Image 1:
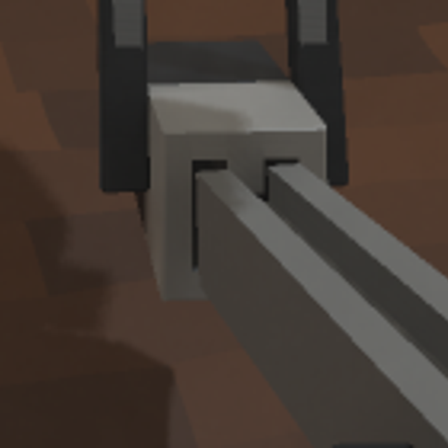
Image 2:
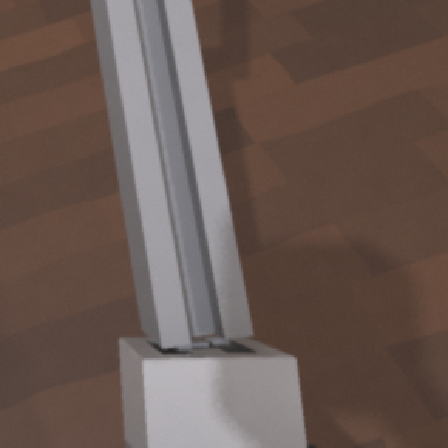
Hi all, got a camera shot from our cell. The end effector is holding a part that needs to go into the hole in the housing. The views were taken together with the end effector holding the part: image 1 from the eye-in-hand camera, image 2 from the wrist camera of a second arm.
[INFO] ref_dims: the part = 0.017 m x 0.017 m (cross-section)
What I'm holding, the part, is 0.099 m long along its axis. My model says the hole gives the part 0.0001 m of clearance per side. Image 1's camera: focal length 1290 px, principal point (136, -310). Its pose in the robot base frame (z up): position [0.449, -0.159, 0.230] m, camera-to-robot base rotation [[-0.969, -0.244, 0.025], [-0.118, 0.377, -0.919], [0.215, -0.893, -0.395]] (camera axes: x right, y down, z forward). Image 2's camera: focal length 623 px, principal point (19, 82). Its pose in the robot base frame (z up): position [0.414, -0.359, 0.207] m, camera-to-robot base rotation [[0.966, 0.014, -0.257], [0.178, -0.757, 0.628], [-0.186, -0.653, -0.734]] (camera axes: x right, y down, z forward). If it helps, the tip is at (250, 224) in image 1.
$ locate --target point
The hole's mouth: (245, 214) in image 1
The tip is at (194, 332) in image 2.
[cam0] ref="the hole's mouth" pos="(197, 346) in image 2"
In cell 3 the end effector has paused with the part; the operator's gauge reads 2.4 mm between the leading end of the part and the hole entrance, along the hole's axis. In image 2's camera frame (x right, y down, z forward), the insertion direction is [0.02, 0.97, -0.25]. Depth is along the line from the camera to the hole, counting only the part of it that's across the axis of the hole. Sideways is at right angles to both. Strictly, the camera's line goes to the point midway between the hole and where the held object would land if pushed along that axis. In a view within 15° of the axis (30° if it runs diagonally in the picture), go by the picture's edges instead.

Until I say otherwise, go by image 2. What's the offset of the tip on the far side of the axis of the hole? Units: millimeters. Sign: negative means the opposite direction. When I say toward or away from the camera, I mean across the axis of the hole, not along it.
0.5
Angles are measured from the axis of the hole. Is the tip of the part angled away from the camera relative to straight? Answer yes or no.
yes
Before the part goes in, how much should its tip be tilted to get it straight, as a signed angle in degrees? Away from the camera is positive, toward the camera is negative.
-5°
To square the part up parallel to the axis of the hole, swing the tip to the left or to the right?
Left
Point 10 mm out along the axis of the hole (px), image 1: (257, 238)
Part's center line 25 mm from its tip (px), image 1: (301, 277)
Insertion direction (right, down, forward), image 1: [-0.09, 0.04, 1.00]
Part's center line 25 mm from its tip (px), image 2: (171, 202)
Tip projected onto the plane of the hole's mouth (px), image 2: (195, 345)
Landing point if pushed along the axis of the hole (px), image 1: (247, 218)
